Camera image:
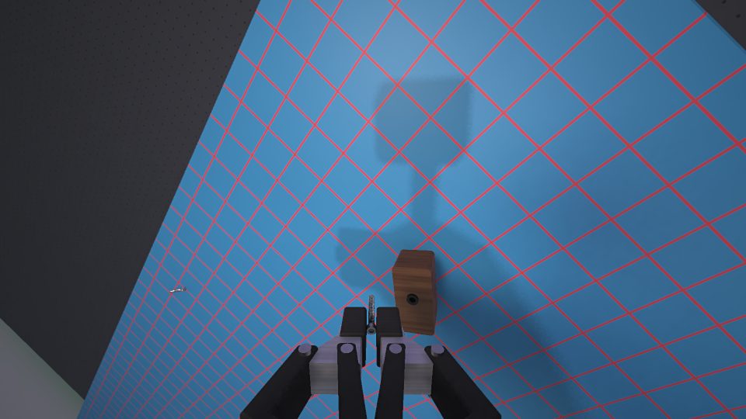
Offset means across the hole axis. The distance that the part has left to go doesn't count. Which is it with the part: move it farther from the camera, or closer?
Move it farther from the camera, 18.8 mm.
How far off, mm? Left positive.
23.1 mm
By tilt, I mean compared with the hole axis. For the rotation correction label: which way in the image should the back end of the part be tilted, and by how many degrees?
Left, 16°
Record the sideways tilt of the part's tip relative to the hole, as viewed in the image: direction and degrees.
Left, 16°
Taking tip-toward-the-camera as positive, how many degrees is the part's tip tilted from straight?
-10 degrees
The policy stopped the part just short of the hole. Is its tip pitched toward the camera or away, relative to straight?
Its tip is pitched away from the camera.
